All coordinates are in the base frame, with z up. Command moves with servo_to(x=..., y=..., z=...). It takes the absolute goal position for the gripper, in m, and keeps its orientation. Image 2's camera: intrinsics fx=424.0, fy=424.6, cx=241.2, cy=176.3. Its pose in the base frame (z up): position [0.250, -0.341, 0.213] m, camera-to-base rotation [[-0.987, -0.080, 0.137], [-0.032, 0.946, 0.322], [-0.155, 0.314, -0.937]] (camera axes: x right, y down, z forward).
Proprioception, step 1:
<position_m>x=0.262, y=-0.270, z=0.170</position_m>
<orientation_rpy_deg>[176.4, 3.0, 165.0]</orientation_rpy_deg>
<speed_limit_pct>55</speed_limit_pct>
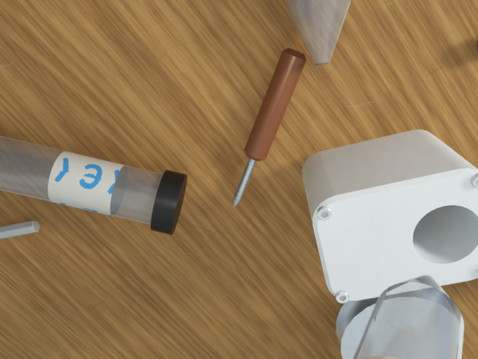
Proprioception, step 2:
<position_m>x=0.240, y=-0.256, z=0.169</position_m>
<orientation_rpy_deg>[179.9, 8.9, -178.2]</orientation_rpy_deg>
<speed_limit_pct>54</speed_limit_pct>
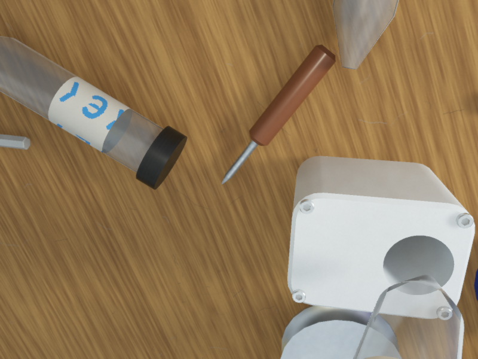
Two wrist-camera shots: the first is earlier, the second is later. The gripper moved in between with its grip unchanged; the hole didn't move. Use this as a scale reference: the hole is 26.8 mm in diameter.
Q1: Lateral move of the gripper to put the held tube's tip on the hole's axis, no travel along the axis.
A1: servo_to(x=0.239, y=-0.255, z=0.169)
